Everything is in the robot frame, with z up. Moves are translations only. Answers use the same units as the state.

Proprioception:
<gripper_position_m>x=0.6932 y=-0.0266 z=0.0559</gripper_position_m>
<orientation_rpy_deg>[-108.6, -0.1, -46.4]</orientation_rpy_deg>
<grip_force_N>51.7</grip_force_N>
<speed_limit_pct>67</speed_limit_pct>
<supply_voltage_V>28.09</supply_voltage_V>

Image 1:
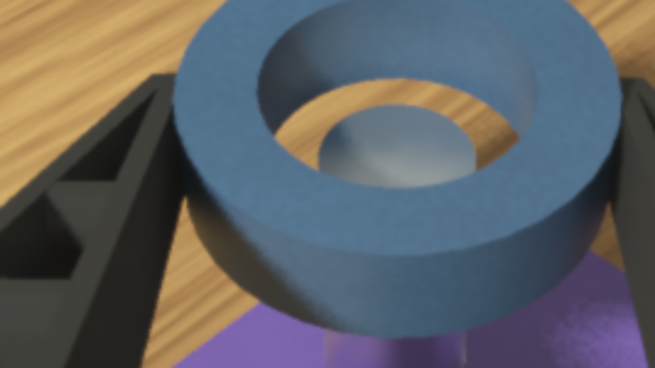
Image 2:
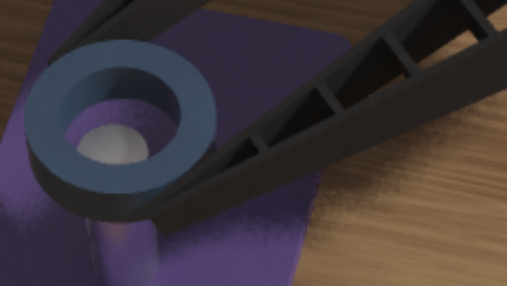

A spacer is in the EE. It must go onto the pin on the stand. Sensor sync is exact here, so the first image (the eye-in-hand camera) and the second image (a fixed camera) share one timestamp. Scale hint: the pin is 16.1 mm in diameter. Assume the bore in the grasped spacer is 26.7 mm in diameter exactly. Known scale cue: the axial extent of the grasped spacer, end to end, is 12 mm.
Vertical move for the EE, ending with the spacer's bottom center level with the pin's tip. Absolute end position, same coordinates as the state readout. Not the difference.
x=0.6932 y=-0.0266 z=0.0550
